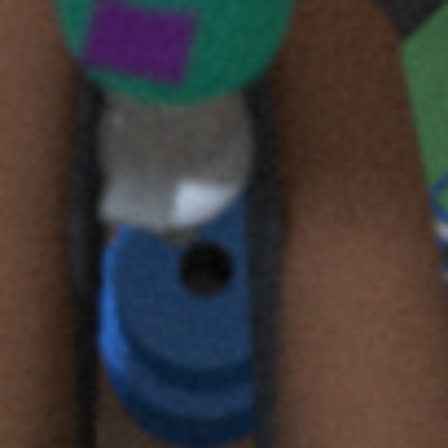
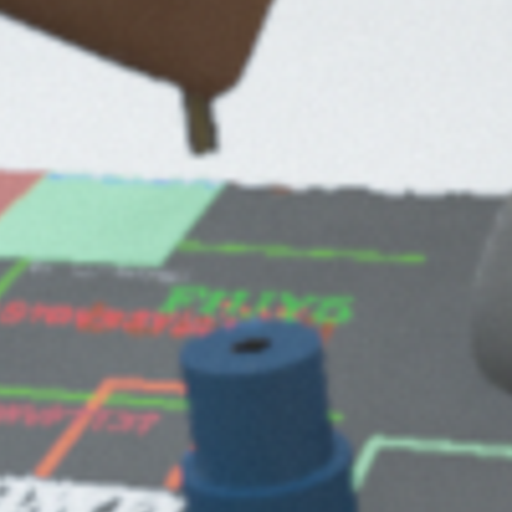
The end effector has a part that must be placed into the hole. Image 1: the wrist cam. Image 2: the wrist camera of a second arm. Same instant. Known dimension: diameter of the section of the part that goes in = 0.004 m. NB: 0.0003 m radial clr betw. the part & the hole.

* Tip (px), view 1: [176, 218]
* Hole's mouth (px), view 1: [205, 268]
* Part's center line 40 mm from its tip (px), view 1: [174, 34]
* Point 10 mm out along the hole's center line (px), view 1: [207, 241]
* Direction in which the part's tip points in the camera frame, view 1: [0.00, 0.46, 0.89]
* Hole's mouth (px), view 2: [250, 346]
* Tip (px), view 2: [204, 153]
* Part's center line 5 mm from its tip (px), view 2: [198, 110]
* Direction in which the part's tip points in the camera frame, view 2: [0.10, 0.94, 0.33]
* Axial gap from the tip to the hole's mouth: 23.2 mm
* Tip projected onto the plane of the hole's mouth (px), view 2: [230, 343]
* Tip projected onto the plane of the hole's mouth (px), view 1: [176, 284]
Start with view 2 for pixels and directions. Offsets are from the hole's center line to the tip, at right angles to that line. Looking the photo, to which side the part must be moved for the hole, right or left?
Right
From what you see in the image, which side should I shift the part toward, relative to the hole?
The right
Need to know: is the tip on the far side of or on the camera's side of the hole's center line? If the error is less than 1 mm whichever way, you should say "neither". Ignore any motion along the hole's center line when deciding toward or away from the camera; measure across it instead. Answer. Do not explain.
Far side
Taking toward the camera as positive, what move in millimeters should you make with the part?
1.7 mm
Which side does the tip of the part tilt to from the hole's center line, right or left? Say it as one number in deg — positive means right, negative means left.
1
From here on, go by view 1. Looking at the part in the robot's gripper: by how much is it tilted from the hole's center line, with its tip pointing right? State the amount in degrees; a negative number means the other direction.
0
